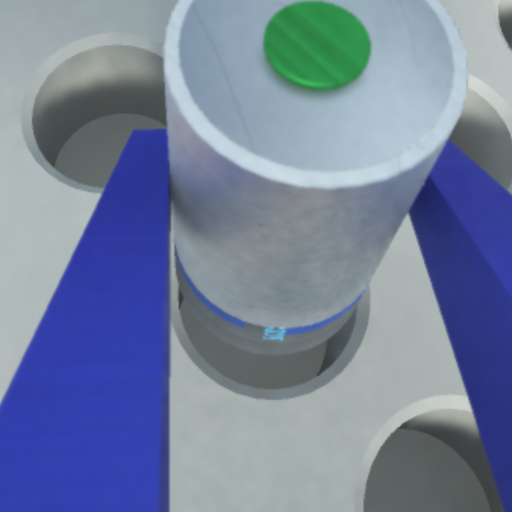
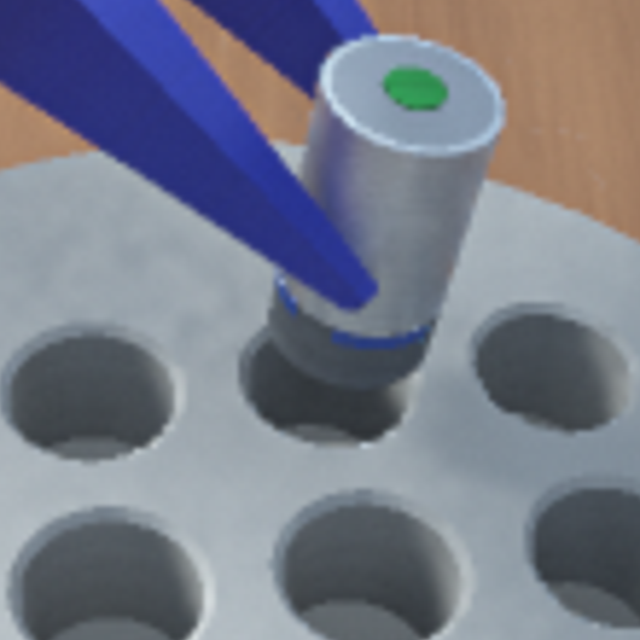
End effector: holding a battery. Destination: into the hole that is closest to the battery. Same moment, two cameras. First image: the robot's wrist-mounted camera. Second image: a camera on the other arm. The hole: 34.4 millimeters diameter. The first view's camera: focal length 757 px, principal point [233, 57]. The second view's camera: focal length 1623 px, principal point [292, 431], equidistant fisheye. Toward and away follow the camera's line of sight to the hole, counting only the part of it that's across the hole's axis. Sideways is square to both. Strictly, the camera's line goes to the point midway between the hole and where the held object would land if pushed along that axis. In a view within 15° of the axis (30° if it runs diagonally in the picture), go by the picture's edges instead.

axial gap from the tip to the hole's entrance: 14.3 mm
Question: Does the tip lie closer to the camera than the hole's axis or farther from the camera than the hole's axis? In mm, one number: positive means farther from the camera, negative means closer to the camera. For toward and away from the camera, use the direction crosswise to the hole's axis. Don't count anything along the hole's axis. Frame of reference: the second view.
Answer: 0.6
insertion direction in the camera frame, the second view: [-0.09, 0.65, 0.76]
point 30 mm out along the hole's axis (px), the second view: [346, 271]
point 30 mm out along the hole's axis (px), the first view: [291, 237]
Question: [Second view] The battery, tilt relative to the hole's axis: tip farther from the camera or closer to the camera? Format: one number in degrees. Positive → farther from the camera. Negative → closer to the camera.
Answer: 0
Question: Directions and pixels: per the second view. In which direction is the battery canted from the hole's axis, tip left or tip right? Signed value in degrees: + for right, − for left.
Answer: -4
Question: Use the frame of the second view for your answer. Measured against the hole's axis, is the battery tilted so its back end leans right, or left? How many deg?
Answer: right, 4 degrees
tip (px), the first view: [270, 257]
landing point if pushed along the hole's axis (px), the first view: [261, 279]
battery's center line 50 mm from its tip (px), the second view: [401, 138]
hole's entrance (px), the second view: [330, 376]
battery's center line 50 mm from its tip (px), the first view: [304, 102]
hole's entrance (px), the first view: [269, 289]
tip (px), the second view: [348, 327]
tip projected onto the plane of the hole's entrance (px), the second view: [340, 376]
